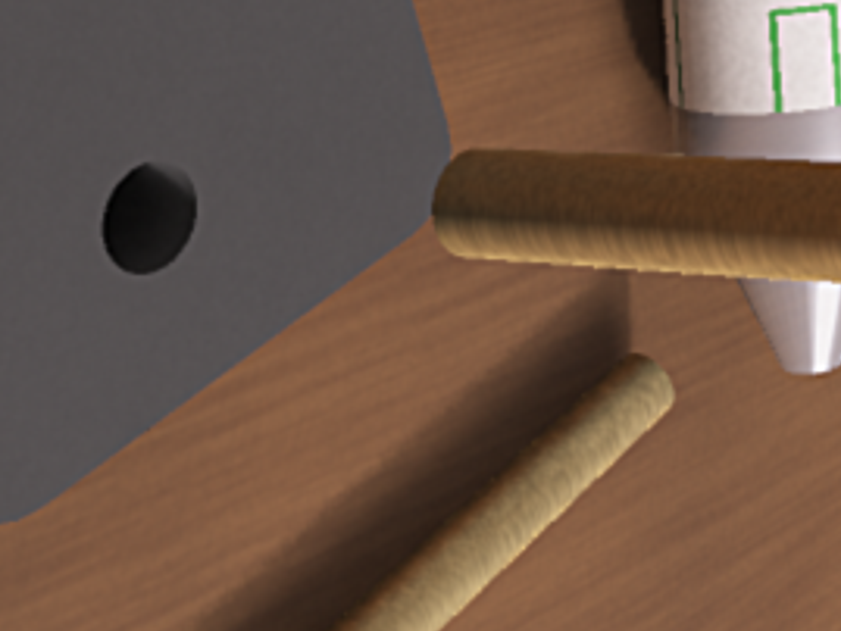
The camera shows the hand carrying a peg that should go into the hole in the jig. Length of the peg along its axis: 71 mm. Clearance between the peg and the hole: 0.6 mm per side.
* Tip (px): (472, 202)
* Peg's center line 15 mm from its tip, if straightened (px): (671, 222)
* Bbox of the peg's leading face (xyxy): [431, 148, 512, 256]
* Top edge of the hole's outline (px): (163, 160)
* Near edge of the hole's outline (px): (103, 212)
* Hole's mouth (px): (150, 217)
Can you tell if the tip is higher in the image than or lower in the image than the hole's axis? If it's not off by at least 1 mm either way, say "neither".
Higher
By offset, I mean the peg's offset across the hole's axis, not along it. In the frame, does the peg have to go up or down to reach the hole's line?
It has to go down in the frame.
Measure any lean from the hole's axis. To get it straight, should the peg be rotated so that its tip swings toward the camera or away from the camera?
Toward the camera
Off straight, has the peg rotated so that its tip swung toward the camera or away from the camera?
Away from the camera
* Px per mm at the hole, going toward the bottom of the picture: 16.3
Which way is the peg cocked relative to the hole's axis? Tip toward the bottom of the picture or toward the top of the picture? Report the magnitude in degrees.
2° down
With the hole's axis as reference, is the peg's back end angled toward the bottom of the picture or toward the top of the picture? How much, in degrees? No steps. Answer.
2° up
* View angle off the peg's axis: 43°
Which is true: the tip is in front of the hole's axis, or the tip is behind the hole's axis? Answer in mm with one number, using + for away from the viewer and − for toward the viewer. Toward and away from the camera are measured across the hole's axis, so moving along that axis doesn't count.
-2.7
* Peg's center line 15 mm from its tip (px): (666, 212)
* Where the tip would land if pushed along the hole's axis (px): (126, 167)
